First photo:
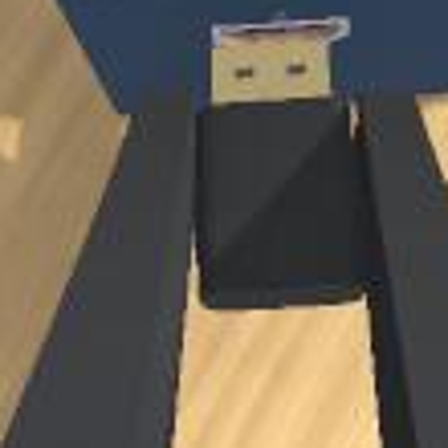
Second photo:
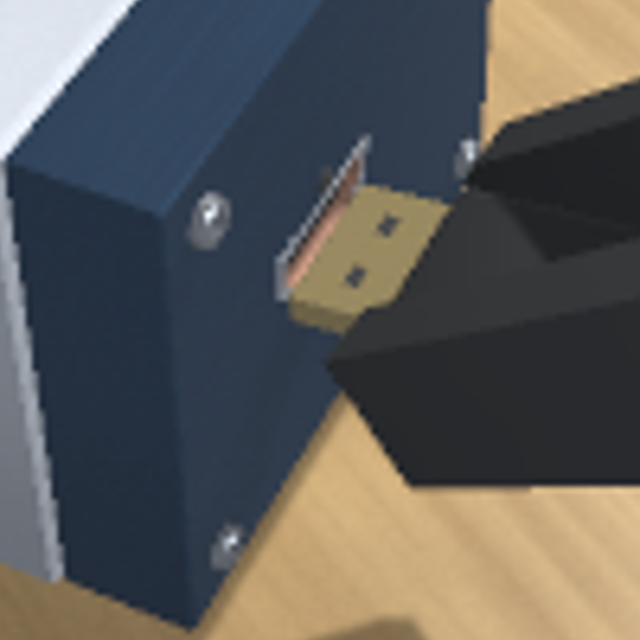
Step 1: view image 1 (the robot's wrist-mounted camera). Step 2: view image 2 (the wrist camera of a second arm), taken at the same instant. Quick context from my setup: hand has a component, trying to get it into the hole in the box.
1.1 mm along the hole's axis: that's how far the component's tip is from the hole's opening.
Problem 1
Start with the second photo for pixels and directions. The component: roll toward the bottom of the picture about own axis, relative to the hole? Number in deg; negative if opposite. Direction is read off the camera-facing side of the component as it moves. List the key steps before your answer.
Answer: Across its tip, its midline runs from (290, 316) to (364, 202)
Matched to the hole, that would run from (289, 314) to (364, 203)
So it's rolled about 1° toward the bottom of the picture
Answer: 1
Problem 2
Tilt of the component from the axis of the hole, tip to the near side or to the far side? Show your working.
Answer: Tip at (328, 257)
10 mm back along its center line: (438, 287)
If it were straight, that would be at (439, 296)
The difference has a component of 2.9 px to the near side
At about 3.04 px/mm, that's 2.9 / 3.04 = 1.0 mm
Its tail end leans asin(1.0 / 10) = 6° that way, so its tip points to the far side
Answer: far side
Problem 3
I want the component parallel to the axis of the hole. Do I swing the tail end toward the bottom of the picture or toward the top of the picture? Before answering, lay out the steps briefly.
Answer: Tip at (328, 257)
10 mm back along its center line: (438, 287)
If it were straight, that would be at (439, 296)
The difference has a component of 8.5 px toward the top of the picture
At about 12.37 px/mm, that's 8.5 / 12.37 = 0.7 mm
Its tail end leans asin(0.7 / 10) = 4° that way, so its tip points toward the bottom of the picture
Answer: down
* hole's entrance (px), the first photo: (281, 35)
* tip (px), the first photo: (270, 50)
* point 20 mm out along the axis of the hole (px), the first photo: (292, 192)
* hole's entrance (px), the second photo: (323, 226)
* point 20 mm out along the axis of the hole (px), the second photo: (550, 303)
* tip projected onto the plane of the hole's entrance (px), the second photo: (315, 253)
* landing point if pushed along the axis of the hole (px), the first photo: (269, 42)
